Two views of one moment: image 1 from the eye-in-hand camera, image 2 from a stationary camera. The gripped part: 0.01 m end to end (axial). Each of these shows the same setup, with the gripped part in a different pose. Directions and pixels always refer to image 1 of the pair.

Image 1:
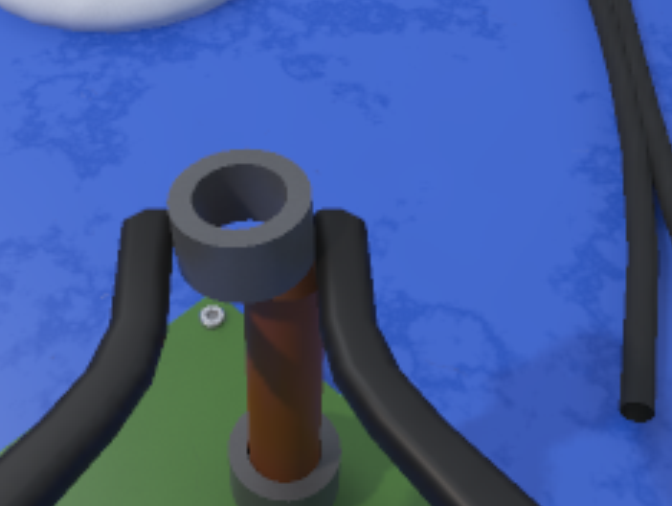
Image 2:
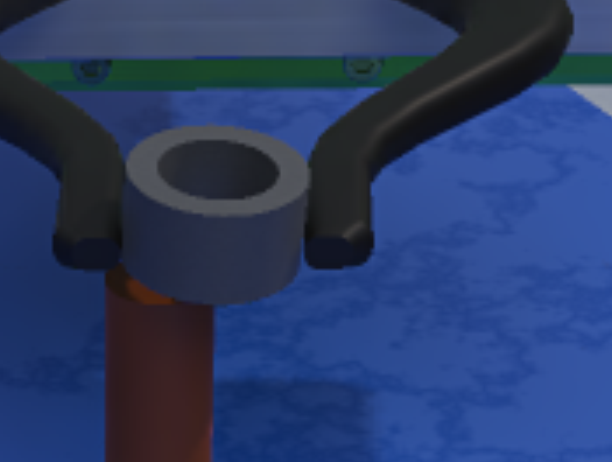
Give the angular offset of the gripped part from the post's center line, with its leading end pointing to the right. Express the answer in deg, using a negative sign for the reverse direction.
3
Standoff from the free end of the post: 2.4 mm

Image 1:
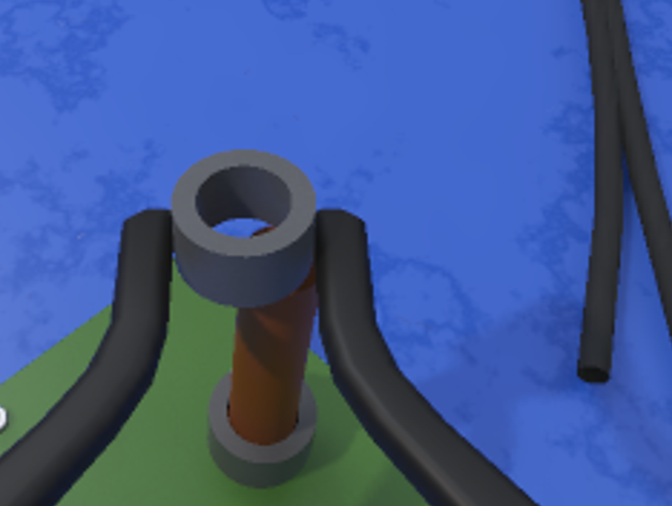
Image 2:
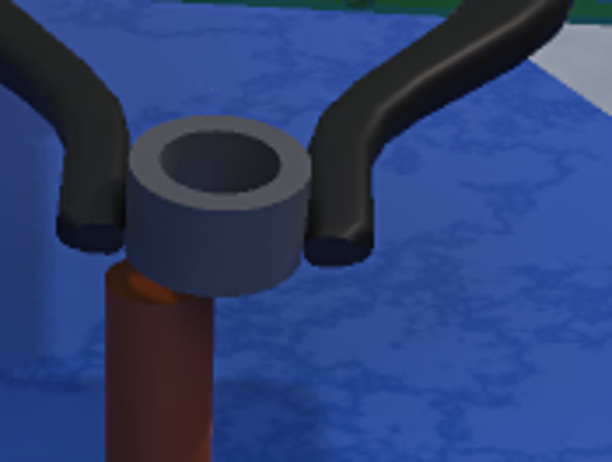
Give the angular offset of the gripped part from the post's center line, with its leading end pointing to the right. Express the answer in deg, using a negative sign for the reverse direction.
3
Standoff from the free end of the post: 2.7 mm

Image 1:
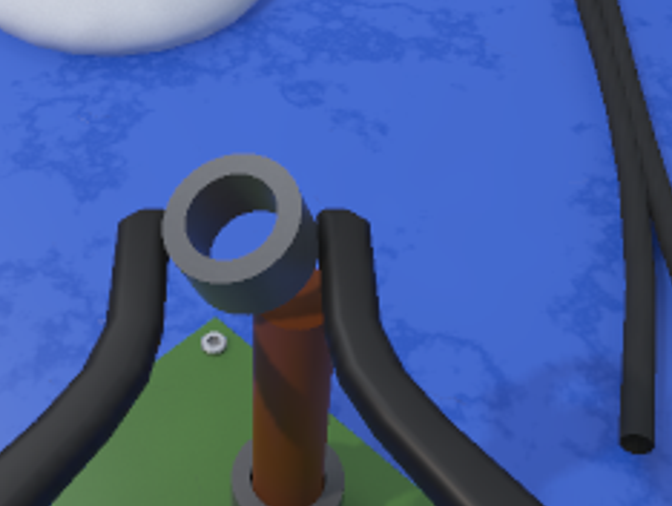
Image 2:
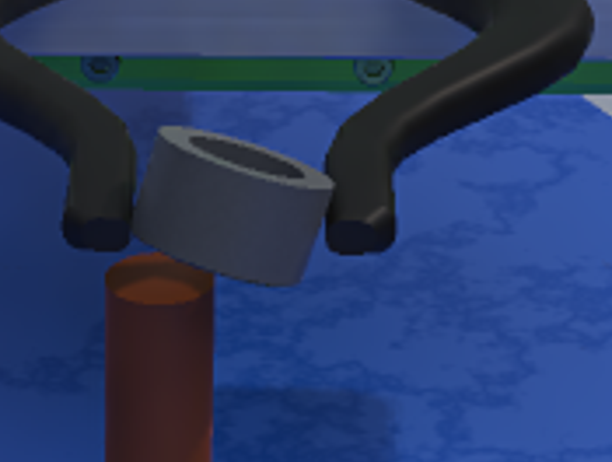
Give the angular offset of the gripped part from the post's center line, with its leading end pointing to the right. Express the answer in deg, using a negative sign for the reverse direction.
16
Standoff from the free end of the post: 4.5 mm
